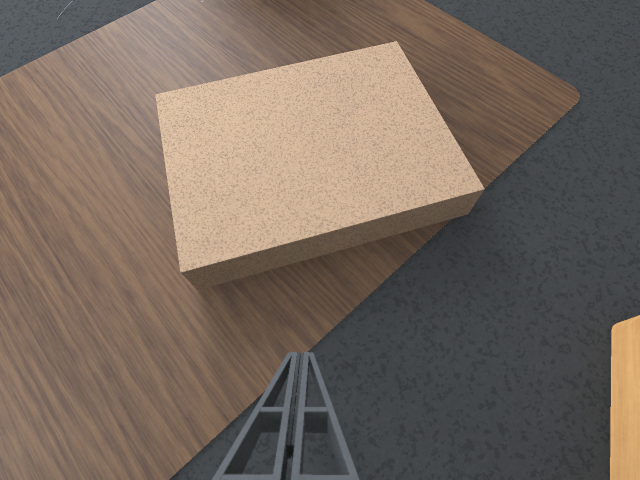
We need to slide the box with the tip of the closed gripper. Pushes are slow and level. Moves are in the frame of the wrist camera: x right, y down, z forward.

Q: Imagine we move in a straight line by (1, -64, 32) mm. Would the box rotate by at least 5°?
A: No.
